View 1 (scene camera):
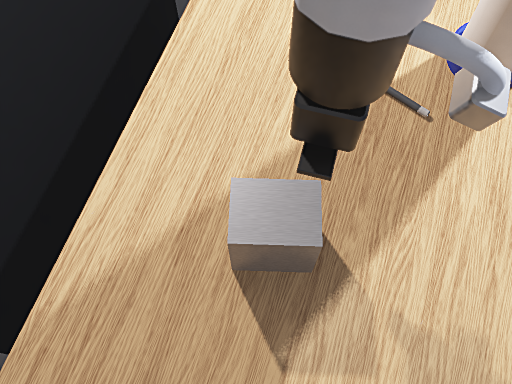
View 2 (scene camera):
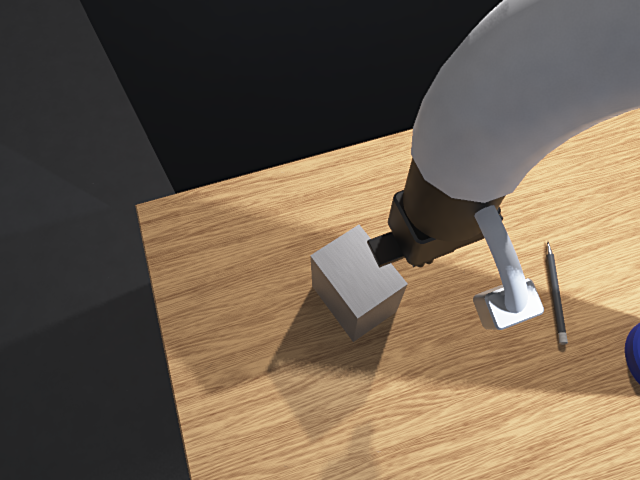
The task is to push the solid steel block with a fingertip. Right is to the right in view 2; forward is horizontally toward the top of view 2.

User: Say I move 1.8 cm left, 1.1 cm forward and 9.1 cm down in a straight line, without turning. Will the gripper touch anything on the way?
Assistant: Yes
